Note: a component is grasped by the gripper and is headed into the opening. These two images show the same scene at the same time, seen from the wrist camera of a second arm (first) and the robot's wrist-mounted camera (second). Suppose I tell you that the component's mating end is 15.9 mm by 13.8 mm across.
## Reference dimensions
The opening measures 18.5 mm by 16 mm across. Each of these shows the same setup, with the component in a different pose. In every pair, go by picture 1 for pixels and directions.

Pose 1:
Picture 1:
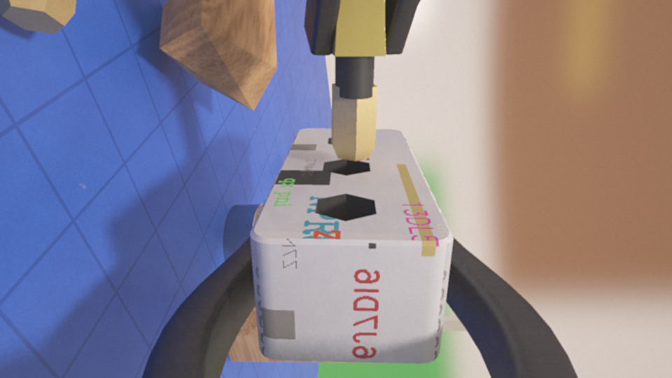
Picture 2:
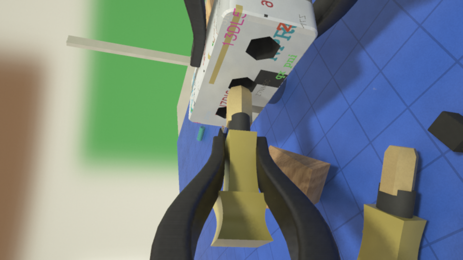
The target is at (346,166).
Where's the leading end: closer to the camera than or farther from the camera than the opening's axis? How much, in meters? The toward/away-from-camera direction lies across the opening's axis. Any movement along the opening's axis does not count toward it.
0.0008 m farther
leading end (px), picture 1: (352,155)
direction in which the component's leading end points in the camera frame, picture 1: [-0.01, 0.93, 0.37]

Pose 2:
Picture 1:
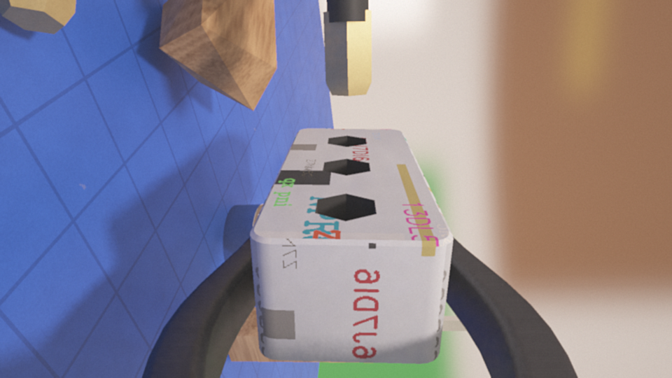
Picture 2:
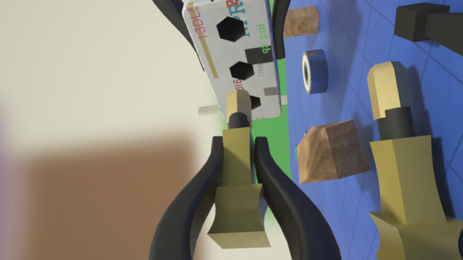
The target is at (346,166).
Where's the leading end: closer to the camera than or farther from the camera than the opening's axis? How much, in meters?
0.0044 m closer
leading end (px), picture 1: (349,93)
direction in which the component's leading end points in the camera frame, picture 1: [0.03, 0.94, 0.33]

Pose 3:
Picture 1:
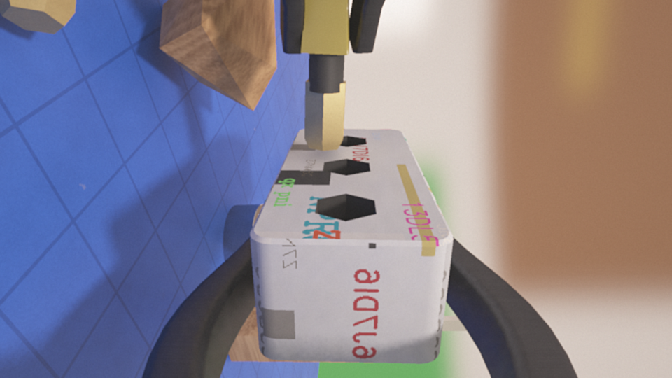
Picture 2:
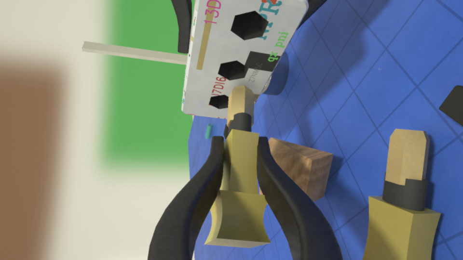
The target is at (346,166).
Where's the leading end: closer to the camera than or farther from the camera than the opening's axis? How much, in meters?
0.0137 m farther
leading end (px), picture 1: (324,146)
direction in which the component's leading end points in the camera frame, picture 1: [-0.04, 0.93, 0.35]

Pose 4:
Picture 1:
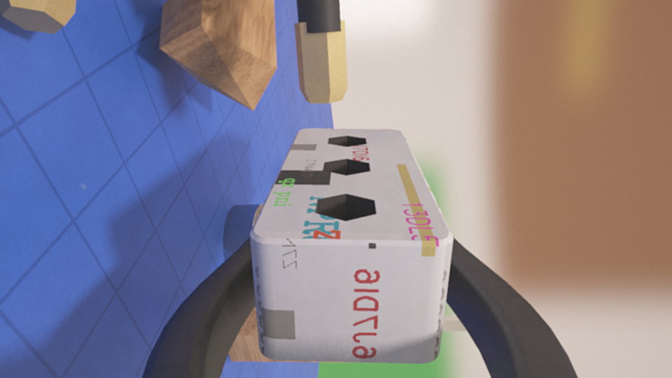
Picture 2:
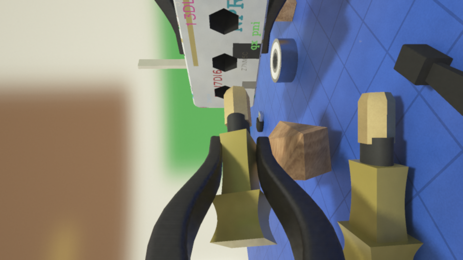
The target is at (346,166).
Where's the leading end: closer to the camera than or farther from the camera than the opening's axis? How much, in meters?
0.0007 m closer
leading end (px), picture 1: (324,100)
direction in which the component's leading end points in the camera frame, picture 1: [0.05, 0.93, 0.37]

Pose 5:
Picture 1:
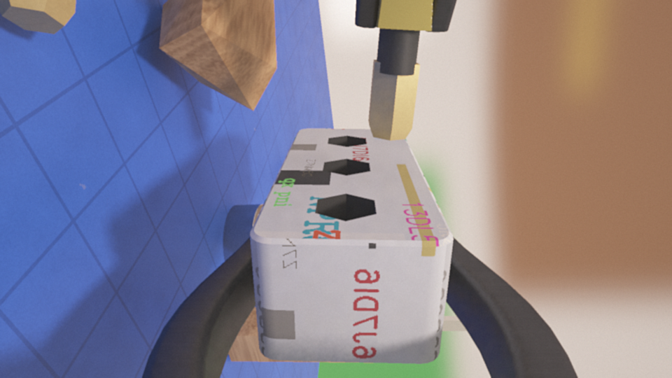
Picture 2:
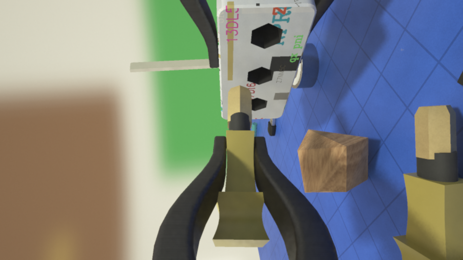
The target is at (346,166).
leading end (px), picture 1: (388,135)
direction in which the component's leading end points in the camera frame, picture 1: [-0.06, 0.93, 0.37]
